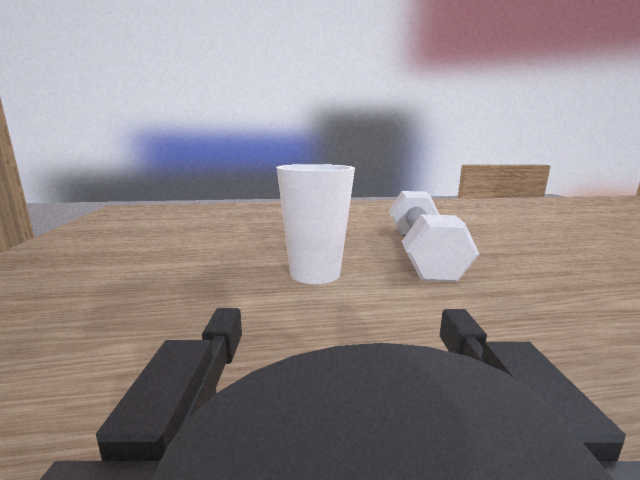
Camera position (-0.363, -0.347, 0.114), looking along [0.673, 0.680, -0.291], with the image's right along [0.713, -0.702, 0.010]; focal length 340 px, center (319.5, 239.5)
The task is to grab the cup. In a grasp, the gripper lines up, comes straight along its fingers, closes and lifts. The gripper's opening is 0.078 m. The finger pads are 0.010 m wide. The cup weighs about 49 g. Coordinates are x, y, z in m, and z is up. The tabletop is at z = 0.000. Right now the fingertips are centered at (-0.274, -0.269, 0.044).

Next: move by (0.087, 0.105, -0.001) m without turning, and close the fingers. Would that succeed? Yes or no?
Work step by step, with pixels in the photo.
Open fingertips: (264, 230) and (365, 231)
Their height above the table: 0.044 m
Way in: clear.
The fingers overlap it by 0.007 m from their tips.
They meet a corner or a slope.
That's too steep for friction to hold.
Answer: No
